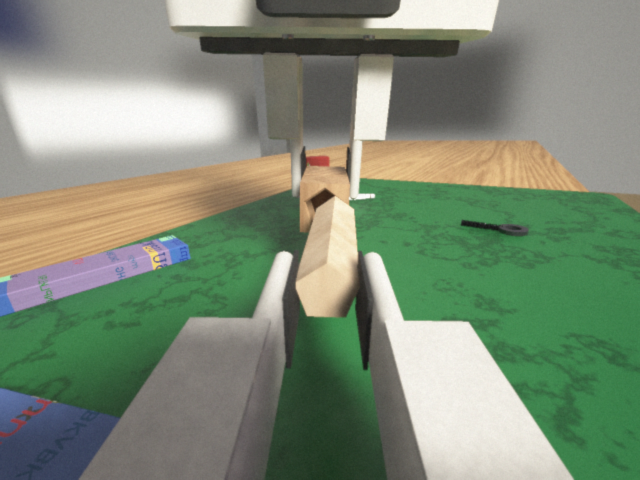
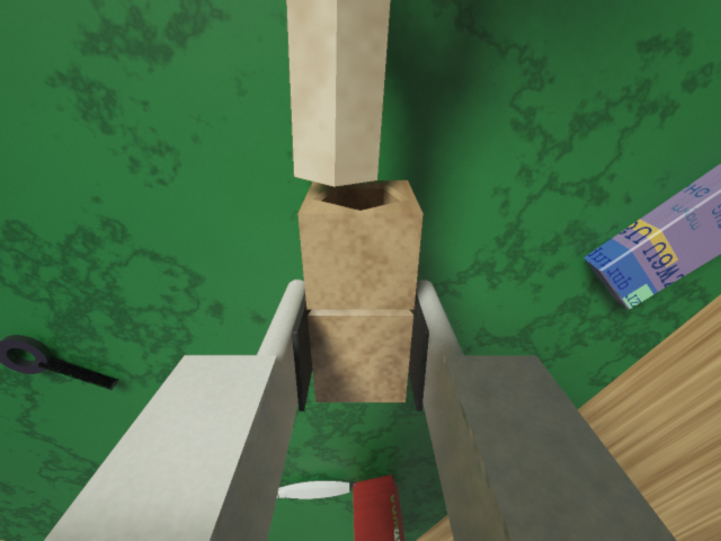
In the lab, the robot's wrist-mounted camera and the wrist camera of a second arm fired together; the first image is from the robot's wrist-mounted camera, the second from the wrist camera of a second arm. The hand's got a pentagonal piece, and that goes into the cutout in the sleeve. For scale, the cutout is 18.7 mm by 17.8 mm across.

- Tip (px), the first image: (335, 214)
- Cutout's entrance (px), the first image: (324, 209)
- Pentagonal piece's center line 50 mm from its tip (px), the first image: (330, 260)
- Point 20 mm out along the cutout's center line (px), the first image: (323, 222)
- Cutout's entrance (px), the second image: (360, 194)
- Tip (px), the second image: (336, 175)
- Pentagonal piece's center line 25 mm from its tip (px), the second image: (338, 42)
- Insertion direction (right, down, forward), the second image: [0.00, 0.87, 0.49]
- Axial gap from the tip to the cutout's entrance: 4.0 mm
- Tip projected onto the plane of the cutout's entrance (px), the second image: (337, 192)
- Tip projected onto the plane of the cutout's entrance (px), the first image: (334, 212)
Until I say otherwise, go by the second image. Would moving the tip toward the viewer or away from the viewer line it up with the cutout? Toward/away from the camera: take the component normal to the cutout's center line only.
Toward
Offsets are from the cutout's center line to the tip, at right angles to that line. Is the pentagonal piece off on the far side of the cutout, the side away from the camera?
Yes
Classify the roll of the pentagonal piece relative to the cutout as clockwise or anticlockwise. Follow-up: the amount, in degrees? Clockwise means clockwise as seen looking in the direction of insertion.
Anticlockwise, 1.1°
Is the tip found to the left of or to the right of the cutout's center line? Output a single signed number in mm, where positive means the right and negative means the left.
-5.3
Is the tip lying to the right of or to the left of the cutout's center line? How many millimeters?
Left, 5.3 mm
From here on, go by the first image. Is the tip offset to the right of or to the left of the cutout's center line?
Right
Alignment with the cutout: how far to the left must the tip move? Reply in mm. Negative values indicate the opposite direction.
5.3
